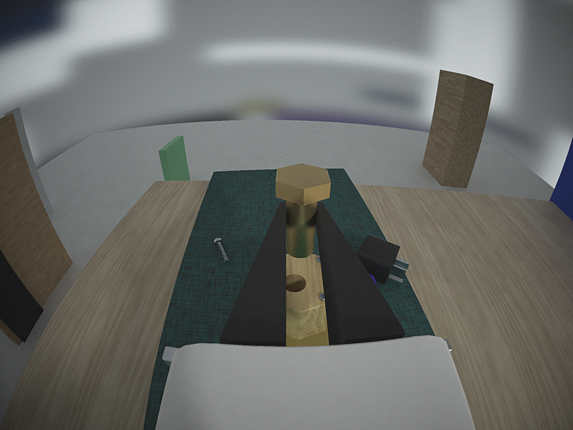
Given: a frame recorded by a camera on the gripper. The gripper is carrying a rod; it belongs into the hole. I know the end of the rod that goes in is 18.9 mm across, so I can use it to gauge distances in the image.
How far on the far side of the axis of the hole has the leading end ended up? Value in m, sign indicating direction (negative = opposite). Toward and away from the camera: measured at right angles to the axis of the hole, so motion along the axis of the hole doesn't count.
-0.0025

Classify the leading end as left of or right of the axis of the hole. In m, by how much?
0.0028 m right

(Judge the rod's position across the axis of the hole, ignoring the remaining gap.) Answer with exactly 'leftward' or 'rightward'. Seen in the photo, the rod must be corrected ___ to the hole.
leftward
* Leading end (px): (299, 248)
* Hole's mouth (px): (294, 282)
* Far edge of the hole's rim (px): (294, 274)
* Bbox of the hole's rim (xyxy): [282, 274, 306, 292]
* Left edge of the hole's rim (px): (282, 282)
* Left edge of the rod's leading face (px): (286, 248)
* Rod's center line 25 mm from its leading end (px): (301, 219)
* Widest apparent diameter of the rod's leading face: 27 px
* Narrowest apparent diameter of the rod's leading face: 18 px
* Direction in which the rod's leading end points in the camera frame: [0.00, 0.83, 0.55]
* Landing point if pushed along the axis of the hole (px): (297, 285)
